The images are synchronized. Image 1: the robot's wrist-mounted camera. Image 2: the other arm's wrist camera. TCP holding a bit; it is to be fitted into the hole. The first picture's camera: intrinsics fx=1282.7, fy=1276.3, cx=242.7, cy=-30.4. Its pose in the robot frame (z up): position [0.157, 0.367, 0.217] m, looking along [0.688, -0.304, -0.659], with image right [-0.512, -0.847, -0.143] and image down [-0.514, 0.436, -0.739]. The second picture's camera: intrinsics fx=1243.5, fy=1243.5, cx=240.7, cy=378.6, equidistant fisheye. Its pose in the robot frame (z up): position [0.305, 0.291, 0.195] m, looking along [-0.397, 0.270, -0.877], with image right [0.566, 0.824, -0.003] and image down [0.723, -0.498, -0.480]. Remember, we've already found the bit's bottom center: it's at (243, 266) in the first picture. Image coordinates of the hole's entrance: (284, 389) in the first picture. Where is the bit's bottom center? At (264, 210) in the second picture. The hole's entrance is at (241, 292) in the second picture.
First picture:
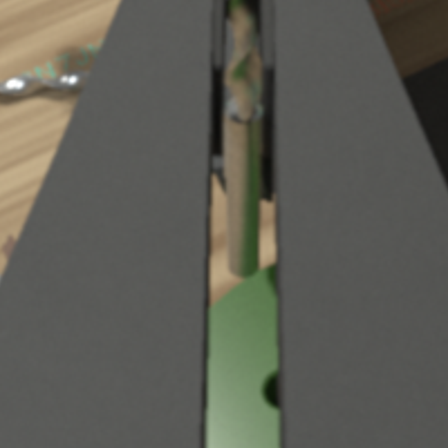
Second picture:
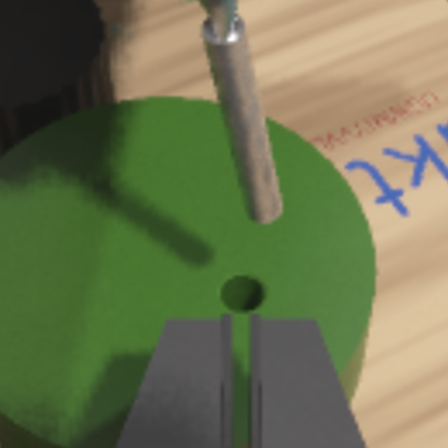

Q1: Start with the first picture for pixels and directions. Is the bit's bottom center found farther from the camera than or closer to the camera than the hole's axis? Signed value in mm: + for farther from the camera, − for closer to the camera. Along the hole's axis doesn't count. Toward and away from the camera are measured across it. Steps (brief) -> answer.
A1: The first picture: bottom at (243, 266), hole at (284, 389)
The second picture: bottom at (264, 210), hole at (241, 292)
Let g be the gap along the axis, d the offset away from the first picture's camera, and s the offset to the right in the first picture
s ≈ -1.4 mm
In the first picture it looks 14.4 mm out along the axis: 0.51 g + 0.86 d + 0.01 s = 14.4
In the second picture it looks 8.4 mm out along the axis: 0.54 g - 0.82 d - 0.21 s = 8.4
Solving: g = 21.3 mm, d = 4.1 mm
Answer: 4.1
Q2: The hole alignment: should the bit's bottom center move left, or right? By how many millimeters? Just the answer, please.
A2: 1.4 mm right
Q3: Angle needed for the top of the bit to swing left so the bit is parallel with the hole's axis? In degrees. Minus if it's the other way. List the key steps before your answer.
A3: Bottom at (243, 266)
30 mm back along its center line: (243, 92)
If it were straight, that would be at (201, 94)
The difference has a component of 41.6 px right
At about 9.84 px/mm, that's 41.6 / 9.84 = 4.2 mm
Its top leans asin(4.2 / 30) = 8° that way, so its bottom points left
Answer: 8
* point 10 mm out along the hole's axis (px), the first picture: (274, 345)
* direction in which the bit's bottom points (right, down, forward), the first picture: [0.00, 0.75, 0.66]
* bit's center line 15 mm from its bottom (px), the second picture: (243, 117)
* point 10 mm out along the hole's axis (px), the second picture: (241, 244)
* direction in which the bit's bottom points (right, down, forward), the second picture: [0.15, 0.47, 0.87]
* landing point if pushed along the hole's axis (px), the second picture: (262, 318)
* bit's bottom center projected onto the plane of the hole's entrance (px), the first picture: (267, 363)
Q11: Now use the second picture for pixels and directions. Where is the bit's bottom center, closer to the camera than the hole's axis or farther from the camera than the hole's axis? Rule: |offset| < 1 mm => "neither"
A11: closer
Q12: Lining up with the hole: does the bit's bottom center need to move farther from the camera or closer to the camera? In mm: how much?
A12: 3.6 mm farther
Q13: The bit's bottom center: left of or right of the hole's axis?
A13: right
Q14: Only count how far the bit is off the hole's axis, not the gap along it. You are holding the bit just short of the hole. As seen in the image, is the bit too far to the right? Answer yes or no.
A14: Yes
